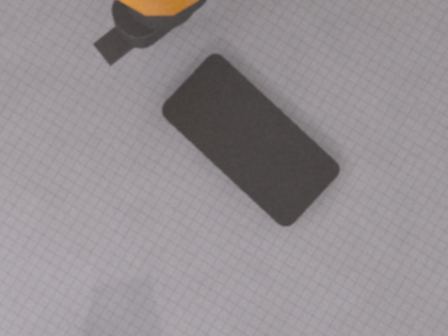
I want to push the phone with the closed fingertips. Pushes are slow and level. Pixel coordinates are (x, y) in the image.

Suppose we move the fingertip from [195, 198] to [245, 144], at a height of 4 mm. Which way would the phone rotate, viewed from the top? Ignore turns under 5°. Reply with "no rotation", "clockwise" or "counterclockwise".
no rotation
